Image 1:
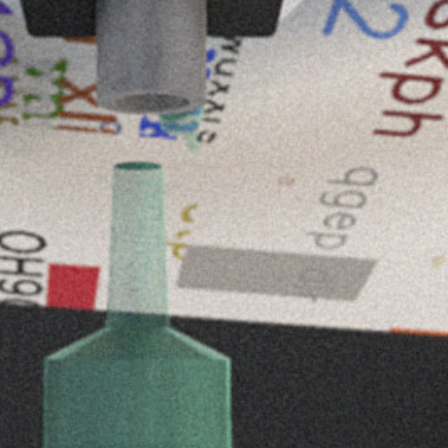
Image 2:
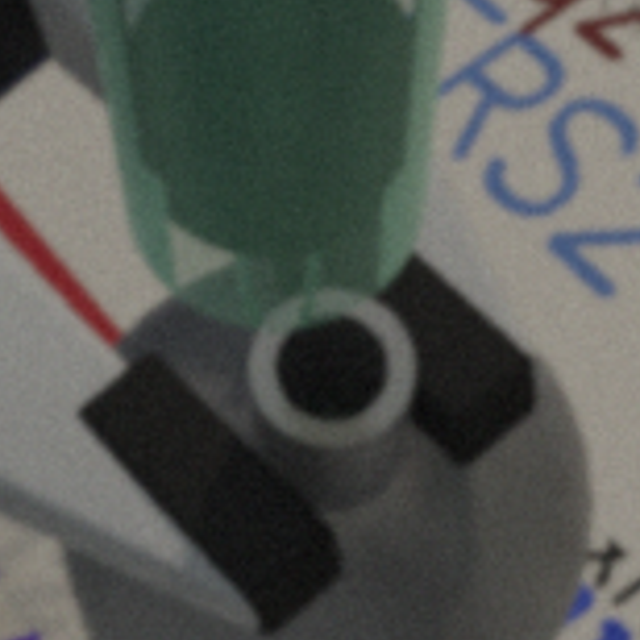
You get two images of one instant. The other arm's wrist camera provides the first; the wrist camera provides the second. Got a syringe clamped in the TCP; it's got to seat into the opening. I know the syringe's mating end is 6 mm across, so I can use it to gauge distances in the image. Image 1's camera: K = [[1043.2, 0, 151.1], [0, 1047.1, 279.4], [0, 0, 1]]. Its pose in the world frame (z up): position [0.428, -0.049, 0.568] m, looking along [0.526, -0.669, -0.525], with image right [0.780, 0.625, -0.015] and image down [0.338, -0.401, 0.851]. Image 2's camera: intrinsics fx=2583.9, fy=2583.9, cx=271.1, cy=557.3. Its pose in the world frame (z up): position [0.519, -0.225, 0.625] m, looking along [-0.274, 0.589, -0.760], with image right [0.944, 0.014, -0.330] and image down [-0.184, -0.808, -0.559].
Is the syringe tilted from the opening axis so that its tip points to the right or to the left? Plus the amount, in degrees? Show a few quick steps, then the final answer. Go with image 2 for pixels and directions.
Tip at [278, 301]
30 mm back along its center line: [272, 101]
If it were straight, that would be at [277, 104]
The difference has a component of 5.0 px to the left
At about 18.59 px/mm, that's 5.0 / 18.59 = 0.3 mm
Its tail end leans asin(0.3 / 30) = 1° that way, so its tip points to the right
Final answer: 1 degree right
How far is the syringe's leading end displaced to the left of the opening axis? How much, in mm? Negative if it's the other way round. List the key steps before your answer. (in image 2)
Tip at [278, 301], opening at [331, 367]
Gap along the axis ≈ 7.1 mm
Pushed straight in, it lands at [278, 337]
Its miss has a component of 53.7 px to the left
Scale that way ≈ 14.8 px/mm
Offset = 53.7 / 14.8 = 3.6 mm
Final answer: 3.6
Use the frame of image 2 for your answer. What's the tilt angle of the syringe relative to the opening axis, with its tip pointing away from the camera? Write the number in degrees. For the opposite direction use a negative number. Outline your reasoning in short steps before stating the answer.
Tip at [278, 301]
30 mm back along its center line: [272, 101]
If it were straight, that would be at [277, 104]
The difference has a component of 3.1 px further from the camera
At about 17.14 px/mm, that's 3.1 / 17.14 = 0.2 mm
Its tail end leans asin(0.2 / 30) = 0° that way
Final answer: 0
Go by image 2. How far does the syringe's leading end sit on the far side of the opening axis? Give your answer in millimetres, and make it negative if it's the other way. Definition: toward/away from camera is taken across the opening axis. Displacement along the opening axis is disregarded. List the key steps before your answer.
Image 2: tip at [278, 301], opening at [331, 367]
Image 1: tip at [138, 166], opening at [151, 102]
Let g be the gap along the axis, d the offset away from image 2's camera, and s the offset to the right in image 2
s ≈ -3.6 mm
In image 2 it looks 4.1 mm out along the axis: 0.33 g + 0.94 d + 0.03 s = 4.1
In image 1 it looks 6.0 mm out along the axis: 0.97 g - 0.16 d + 0.15 s = 6.0
Solving: g = 7.1 mm, d = 2.0 mm
Final answer: 2.0
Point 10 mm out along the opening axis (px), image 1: [151, 201]
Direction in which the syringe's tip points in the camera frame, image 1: [0.00, -1.00, 0.07]
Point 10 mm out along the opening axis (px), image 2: [334, 315]
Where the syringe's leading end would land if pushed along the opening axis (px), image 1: [138, 93]
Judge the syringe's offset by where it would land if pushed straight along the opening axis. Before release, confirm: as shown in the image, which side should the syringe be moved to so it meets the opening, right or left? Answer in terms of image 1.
Right
